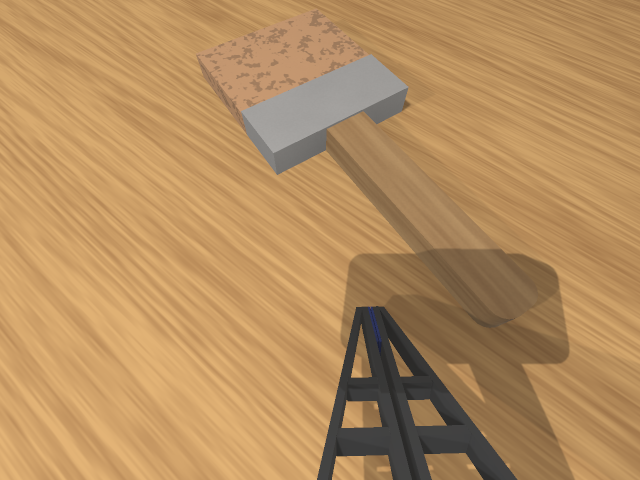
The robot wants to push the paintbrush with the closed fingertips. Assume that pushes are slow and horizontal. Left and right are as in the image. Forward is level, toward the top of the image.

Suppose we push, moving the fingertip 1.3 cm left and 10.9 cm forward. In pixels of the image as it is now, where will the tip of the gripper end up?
(324, 74)

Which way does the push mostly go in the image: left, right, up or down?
up

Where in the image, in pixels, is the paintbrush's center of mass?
(331, 117)

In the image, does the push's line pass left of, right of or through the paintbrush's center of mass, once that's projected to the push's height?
Through it

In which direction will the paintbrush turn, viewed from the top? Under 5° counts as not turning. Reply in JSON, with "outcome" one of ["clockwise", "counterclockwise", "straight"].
{"outcome": "straight"}

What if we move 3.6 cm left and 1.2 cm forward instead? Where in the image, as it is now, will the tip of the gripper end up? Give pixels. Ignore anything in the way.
(253, 275)

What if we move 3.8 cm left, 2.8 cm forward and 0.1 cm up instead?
(251, 229)
